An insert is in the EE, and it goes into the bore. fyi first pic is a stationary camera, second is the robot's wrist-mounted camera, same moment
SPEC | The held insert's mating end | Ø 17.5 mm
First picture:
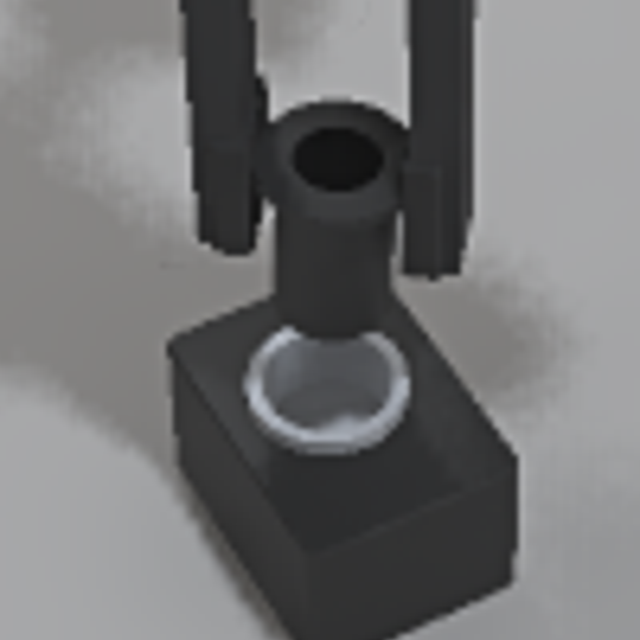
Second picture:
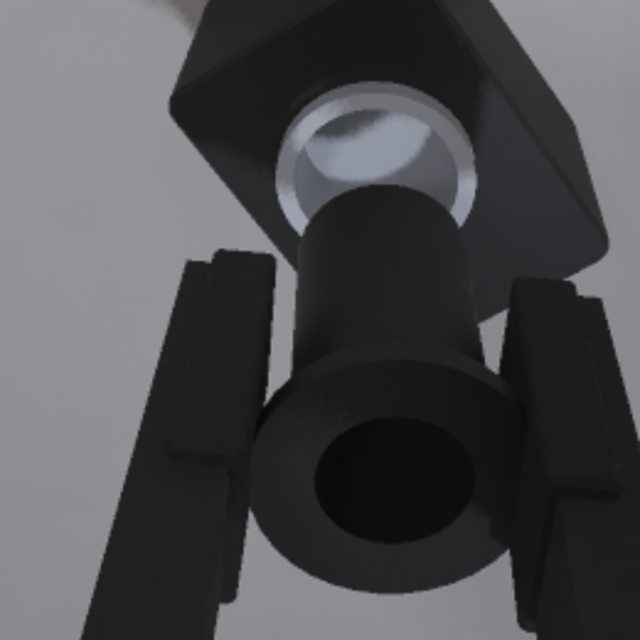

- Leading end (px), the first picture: (332, 296)
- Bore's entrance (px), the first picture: (327, 380)
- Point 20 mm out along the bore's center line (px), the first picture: (324, 290)
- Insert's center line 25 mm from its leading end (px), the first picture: (336, 177)
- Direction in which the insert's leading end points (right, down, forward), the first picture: [-0.03, 0.69, 0.72]
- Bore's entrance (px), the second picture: (375, 182)
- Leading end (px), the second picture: (382, 256)
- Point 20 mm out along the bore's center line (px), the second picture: (372, 294)
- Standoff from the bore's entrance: 1.7 cm
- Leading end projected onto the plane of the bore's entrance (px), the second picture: (383, 168)
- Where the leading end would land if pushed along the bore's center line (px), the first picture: (334, 371)

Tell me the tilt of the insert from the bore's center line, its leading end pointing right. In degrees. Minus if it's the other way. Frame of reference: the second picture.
-2.6

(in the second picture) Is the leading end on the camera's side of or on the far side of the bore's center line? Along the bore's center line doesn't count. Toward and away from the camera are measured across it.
Camera's side

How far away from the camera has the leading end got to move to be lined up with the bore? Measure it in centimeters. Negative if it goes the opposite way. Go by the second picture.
+0.2

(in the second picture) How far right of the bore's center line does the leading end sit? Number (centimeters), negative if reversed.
+0.1
